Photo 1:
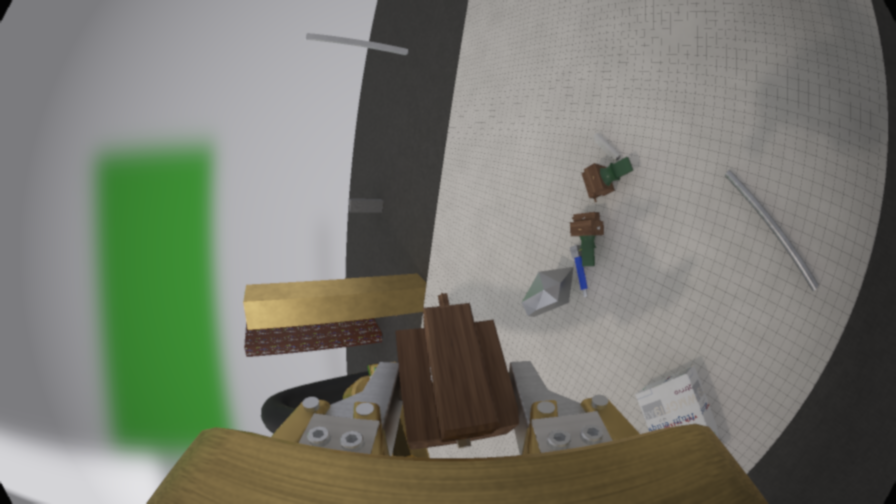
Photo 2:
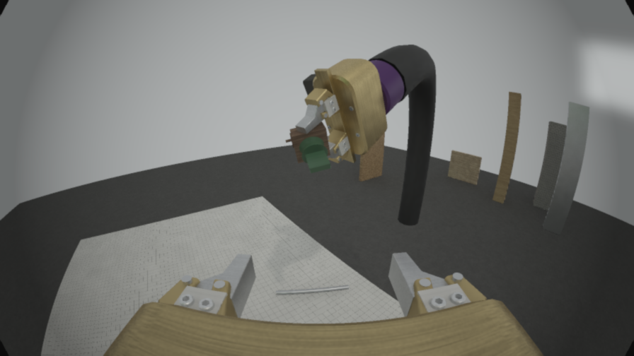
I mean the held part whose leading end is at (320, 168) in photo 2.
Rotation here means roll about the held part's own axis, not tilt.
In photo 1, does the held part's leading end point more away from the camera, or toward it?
away
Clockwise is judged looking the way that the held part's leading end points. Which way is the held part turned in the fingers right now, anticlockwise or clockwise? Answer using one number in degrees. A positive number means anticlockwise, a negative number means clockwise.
10
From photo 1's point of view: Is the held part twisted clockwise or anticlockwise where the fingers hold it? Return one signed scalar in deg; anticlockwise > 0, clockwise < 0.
10
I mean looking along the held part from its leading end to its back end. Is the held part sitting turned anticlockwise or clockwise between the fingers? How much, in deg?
clockwise, 10°
